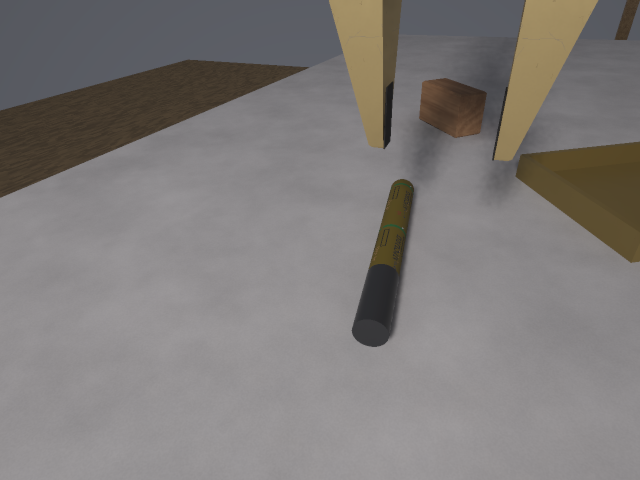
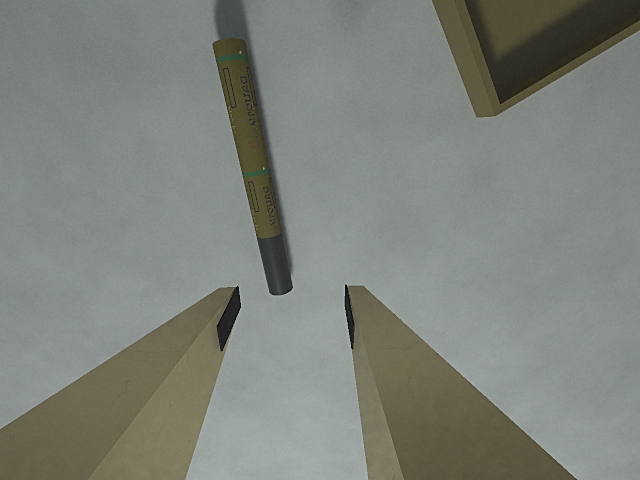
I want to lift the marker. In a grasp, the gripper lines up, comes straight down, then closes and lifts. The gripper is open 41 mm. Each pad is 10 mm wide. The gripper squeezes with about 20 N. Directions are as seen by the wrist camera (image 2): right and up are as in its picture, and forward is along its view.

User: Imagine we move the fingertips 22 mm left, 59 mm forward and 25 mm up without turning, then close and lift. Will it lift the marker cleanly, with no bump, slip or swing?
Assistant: No
